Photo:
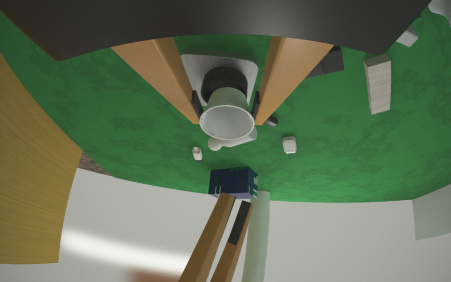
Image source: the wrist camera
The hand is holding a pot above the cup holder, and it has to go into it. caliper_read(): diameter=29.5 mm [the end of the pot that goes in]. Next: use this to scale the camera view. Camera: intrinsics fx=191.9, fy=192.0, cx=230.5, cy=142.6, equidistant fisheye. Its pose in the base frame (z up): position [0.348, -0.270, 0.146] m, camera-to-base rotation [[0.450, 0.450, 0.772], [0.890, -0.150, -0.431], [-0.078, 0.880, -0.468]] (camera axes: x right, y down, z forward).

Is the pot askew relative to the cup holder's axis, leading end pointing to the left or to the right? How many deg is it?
left, 2.2°
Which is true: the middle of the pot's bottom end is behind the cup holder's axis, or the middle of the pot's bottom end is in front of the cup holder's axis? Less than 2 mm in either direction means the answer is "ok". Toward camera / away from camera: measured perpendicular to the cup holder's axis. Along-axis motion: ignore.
ok
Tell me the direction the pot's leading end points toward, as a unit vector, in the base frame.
[0.06, -0.08, -0.99]
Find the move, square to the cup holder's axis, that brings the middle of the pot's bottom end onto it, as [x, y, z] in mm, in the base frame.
[-1.8, -3.9, 0.0]
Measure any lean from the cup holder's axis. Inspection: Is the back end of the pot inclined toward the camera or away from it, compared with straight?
The back end is inclined 5.4° toward the camera.
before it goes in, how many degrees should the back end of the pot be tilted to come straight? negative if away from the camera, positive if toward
-5.4°
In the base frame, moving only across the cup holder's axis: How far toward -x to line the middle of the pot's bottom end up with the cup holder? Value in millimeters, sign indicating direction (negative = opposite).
2
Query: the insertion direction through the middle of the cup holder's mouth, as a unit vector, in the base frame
[0.00, 0.00, -1.00]
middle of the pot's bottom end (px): (228, 101)
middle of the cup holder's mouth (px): (223, 95)
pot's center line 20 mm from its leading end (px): (227, 120)
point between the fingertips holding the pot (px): (227, 119)
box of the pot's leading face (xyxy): [210, 87, 246, 113]
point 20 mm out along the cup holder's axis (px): (221, 114)
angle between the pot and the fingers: 69.9°
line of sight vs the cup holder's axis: 48.1°
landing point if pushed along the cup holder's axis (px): (228, 95)
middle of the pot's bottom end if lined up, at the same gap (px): (222, 100)
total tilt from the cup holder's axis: 5.8°
